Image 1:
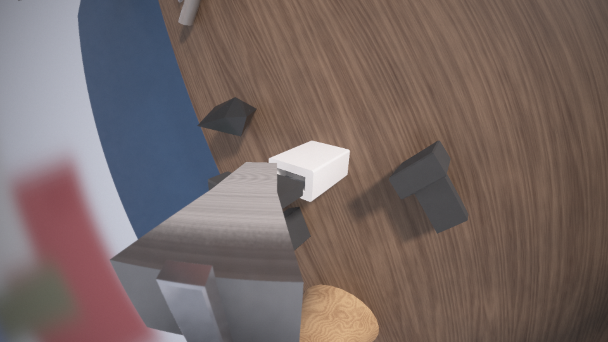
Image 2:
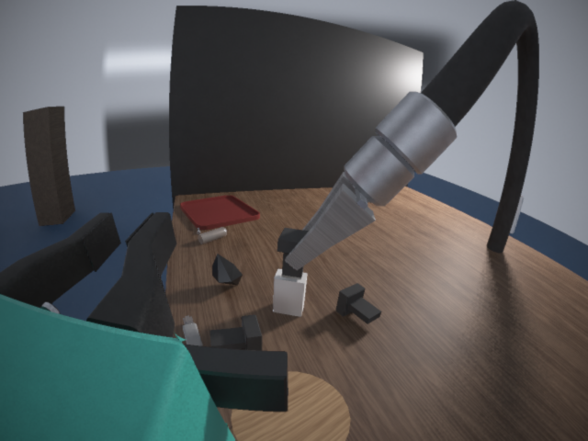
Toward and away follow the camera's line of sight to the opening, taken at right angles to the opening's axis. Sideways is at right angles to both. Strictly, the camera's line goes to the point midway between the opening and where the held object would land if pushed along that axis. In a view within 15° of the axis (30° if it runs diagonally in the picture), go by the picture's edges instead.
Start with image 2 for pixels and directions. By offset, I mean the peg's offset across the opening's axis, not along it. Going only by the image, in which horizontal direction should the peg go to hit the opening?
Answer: Leftward
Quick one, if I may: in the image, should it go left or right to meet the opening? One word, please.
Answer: left
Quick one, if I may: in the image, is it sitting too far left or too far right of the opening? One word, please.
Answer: right
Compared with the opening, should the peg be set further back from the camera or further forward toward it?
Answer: Further back
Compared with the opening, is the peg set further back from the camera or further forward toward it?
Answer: Further forward
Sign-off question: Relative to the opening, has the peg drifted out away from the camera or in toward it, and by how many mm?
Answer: In toward the camera, 2.0 mm
